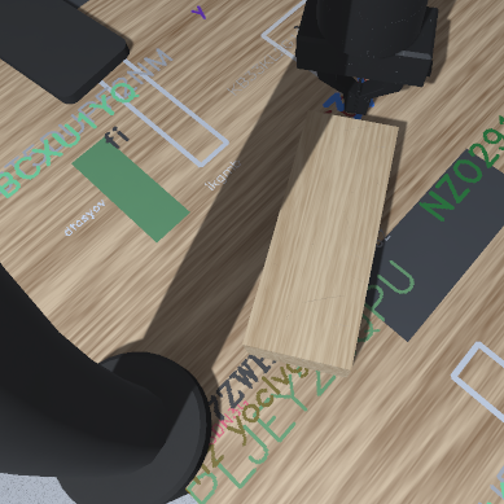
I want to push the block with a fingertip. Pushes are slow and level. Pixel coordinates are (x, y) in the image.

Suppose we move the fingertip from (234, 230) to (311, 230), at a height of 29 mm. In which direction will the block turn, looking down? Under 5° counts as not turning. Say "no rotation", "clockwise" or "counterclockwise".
no rotation
